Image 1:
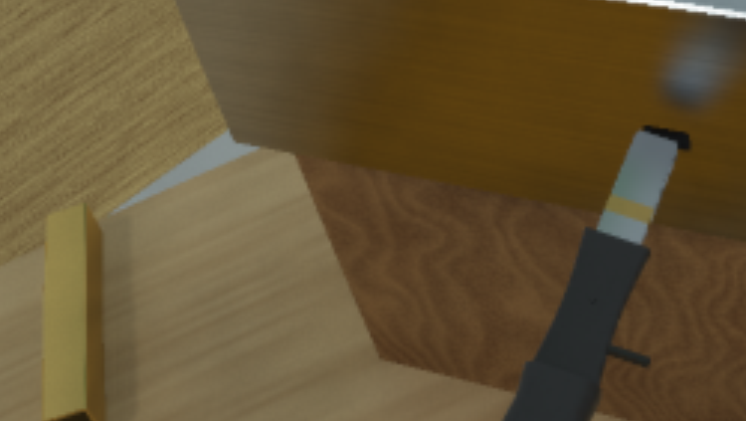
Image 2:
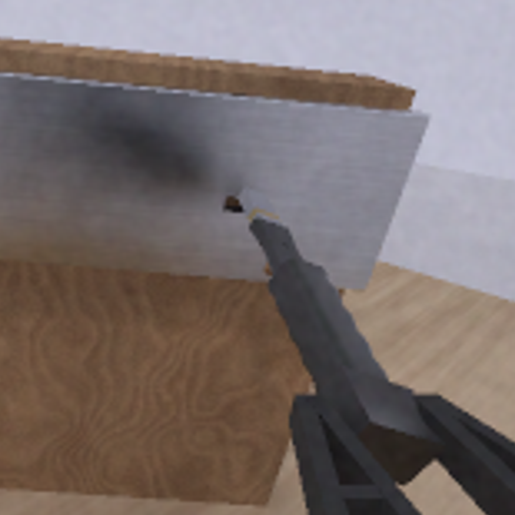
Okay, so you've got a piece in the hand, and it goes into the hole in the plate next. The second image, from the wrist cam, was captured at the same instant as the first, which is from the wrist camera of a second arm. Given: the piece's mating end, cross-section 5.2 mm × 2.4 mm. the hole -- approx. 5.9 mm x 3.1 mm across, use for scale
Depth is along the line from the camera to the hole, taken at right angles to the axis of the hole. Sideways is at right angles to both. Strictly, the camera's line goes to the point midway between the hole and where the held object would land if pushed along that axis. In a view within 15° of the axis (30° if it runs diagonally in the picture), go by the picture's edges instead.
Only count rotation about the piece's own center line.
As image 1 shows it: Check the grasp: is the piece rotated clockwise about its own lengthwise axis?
yes
